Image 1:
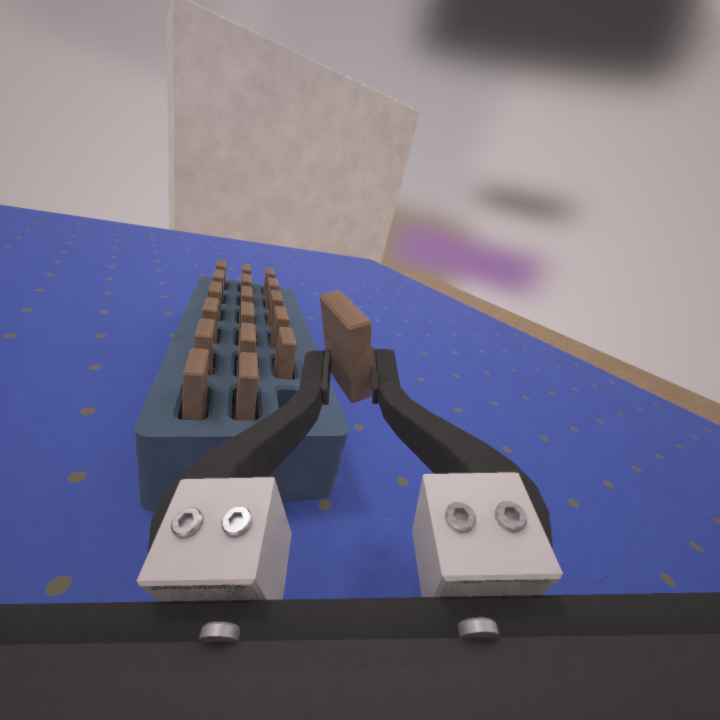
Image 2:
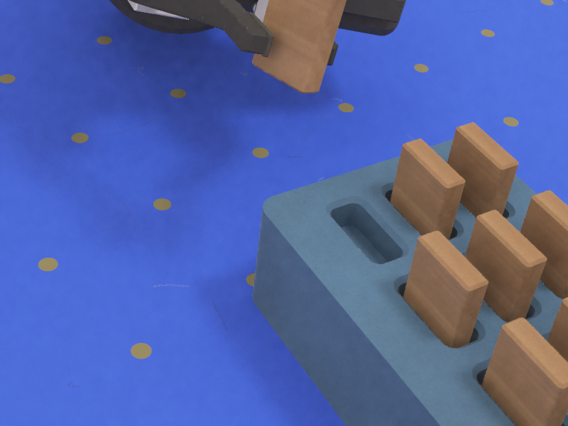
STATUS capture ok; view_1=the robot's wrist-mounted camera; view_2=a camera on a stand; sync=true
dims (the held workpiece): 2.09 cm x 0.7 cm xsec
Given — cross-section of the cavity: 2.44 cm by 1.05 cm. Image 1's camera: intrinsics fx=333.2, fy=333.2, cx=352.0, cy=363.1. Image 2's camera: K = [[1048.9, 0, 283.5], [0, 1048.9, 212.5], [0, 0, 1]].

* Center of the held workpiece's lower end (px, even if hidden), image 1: [347, 381]
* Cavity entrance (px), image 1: [290, 401]
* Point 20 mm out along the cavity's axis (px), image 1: [297, 361]
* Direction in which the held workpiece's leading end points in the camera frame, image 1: [0.03, 0.78, 0.63]
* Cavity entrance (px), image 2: [366, 228]
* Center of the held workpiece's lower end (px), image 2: [284, 78]
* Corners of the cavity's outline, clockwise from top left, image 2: [327, 207], [358, 197], [408, 251], [376, 262]
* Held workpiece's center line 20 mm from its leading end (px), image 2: [304, 8]
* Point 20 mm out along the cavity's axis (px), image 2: [378, 172]
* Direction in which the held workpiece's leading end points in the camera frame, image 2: [-0.27, 0.88, 0.40]
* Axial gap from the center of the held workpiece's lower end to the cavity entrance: 31 mm
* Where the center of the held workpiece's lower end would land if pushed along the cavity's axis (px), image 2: [273, 168]
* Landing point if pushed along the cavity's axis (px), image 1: [329, 454]
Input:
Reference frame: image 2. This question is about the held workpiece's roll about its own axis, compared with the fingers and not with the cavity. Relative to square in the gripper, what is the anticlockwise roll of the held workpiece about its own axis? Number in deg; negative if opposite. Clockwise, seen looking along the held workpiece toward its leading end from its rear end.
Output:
25
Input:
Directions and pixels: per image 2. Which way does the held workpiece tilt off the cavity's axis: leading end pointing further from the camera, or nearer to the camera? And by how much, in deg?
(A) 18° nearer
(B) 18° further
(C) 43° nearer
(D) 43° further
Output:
A
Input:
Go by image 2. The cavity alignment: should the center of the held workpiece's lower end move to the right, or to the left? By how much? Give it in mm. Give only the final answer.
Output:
Right, 29 mm
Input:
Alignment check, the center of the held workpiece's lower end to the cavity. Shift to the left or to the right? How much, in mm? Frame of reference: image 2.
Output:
Right, 29 mm
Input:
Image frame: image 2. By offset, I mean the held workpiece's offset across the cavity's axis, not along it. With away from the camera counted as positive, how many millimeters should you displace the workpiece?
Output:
-20 mm
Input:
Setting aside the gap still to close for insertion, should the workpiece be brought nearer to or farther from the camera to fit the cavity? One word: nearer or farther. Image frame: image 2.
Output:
nearer
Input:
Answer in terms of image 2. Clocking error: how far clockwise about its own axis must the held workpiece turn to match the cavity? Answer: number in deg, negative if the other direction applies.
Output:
11
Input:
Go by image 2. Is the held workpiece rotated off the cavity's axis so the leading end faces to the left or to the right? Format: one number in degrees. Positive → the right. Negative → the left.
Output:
-8
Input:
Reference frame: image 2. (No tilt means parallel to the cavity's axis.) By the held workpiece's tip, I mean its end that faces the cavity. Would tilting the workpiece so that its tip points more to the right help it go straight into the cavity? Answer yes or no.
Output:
yes
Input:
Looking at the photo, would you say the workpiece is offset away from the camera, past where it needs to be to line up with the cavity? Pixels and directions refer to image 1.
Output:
No
